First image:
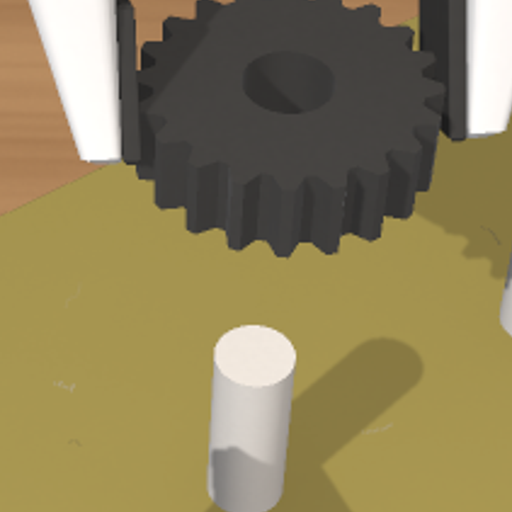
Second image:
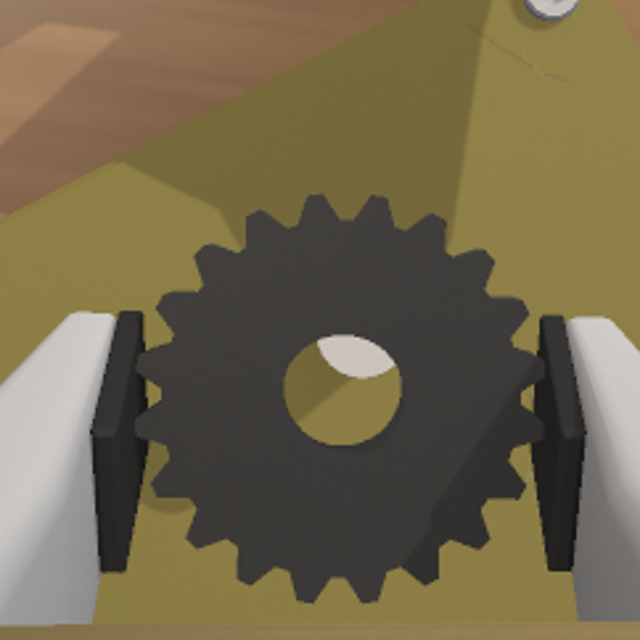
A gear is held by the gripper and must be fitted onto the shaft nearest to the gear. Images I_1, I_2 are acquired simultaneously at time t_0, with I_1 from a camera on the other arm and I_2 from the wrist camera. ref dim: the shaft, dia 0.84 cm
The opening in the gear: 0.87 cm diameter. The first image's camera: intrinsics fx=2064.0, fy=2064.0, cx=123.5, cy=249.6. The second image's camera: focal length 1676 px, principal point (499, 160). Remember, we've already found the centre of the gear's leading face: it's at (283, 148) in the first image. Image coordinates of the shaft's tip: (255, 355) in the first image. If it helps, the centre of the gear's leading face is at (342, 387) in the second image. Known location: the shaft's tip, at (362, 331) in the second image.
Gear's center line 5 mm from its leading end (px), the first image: (286, 109)
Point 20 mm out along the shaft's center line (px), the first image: (265, 218)
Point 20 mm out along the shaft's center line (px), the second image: (365, 345)
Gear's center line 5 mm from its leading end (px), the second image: (342, 393)
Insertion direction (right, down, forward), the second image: [-0.09, 0.05, 0.99]
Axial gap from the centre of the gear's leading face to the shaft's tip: 26 mm
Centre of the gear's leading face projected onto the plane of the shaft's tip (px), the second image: (343, 361)
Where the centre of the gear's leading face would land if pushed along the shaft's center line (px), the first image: (267, 334)
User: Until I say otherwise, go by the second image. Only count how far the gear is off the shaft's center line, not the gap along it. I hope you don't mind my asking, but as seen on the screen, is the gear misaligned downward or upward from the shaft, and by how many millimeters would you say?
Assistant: Downward, 3 mm
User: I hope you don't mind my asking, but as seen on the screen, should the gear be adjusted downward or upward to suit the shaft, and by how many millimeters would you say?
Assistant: Upward, 3 mm
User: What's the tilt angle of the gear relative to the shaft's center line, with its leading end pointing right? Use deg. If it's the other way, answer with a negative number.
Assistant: 0
